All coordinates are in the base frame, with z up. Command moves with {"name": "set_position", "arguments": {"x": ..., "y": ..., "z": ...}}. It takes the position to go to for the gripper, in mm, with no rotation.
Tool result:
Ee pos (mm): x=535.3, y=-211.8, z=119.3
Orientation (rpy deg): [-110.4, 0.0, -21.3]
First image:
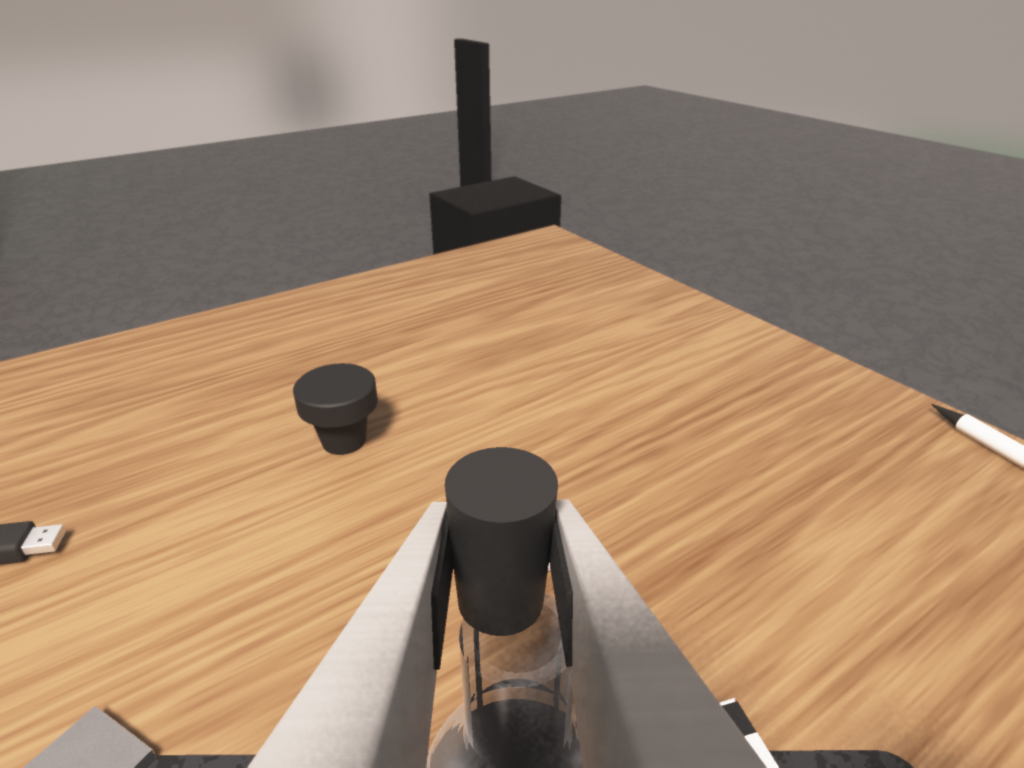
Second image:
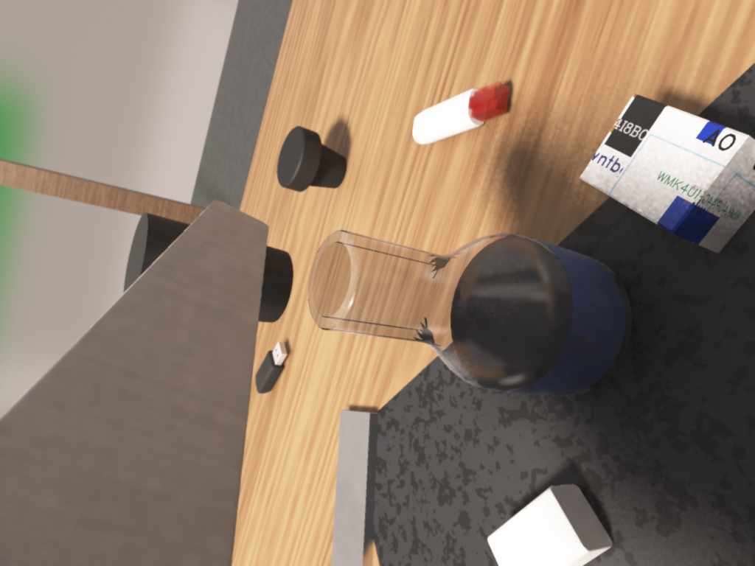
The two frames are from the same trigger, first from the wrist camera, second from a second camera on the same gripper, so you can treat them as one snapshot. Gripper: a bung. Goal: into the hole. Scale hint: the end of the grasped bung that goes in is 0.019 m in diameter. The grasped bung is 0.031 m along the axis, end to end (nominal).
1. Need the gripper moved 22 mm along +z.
{"name": "set_position", "arguments": {"x": 535.3, "y": -211.8, "z": 141.3}}
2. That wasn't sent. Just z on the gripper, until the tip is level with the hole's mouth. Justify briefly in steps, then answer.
Now at x=535.3, y=-211.8, z=119.3
Move by x=0.0, y=0.0, z=-13.2
x: 535.3 + 0.0 = 535.3
y: -211.8 + 0.0 = -211.8
z: 119.3 - 13.2 = 106.1
Answer: {"name": "set_position", "arguments": {"x": 535.3, "y": -211.8, "z": 106.1}}
